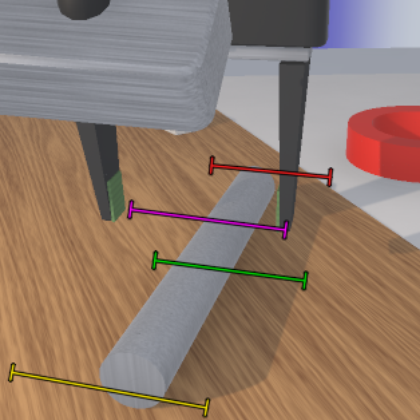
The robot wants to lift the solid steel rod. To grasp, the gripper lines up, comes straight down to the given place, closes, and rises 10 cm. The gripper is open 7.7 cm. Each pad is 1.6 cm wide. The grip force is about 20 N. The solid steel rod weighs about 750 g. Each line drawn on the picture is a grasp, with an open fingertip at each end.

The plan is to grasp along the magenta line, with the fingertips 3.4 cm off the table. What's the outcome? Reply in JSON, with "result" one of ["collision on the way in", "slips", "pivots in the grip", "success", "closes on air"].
{"result": "closes on air"}
